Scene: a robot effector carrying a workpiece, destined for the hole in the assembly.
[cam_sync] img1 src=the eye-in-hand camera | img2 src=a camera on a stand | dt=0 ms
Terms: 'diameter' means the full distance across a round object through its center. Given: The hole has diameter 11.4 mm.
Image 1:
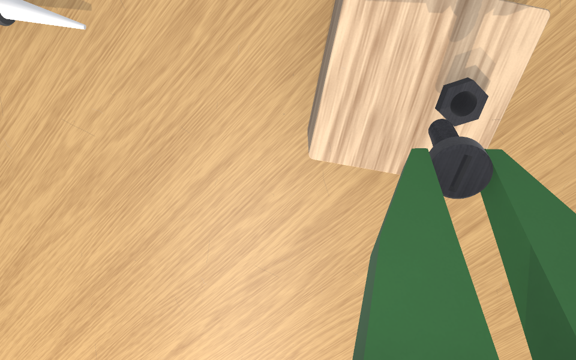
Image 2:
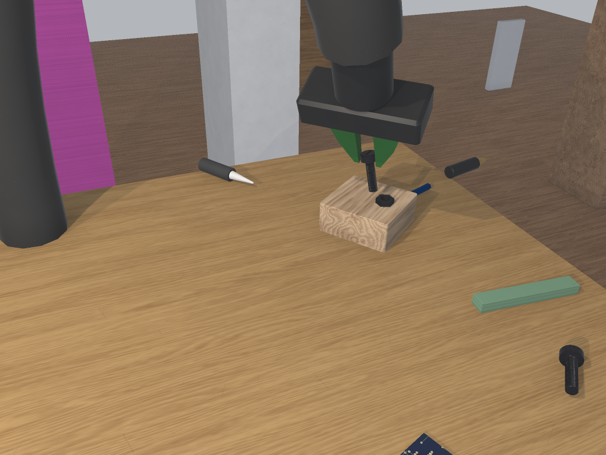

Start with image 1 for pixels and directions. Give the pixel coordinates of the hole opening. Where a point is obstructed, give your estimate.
[463, 104]

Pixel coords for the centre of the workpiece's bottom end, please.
[440, 129]

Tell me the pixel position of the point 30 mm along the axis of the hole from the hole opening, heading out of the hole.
[497, 126]

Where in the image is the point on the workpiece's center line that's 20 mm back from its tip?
[448, 146]

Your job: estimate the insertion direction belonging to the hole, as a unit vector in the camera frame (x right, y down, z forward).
[0.03, -0.46, 0.89]

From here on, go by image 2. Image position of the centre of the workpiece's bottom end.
[373, 190]

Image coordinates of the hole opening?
[385, 198]

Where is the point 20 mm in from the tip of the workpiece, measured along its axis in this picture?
[371, 173]

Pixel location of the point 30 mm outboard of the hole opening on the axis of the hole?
[387, 174]

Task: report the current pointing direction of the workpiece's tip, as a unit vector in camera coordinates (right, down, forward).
[0.17, 0.88, 0.45]

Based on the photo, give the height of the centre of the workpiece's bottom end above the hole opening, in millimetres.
11.3

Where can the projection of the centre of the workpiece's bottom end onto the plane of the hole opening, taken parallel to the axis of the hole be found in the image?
[372, 199]

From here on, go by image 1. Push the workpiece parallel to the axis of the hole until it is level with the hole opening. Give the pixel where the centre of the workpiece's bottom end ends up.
[431, 121]

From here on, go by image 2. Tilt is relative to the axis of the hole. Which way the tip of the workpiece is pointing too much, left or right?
It points too much to the right.

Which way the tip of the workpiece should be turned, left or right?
It should be turned to the left.

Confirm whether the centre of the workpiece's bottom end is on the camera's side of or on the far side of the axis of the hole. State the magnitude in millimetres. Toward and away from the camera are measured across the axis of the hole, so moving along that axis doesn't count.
5.0 mm to the camera's side

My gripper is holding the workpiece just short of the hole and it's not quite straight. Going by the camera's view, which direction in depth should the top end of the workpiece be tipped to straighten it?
Toward the camera

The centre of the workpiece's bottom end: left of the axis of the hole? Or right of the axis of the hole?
left

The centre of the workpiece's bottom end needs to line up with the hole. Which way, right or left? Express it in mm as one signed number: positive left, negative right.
-13.8
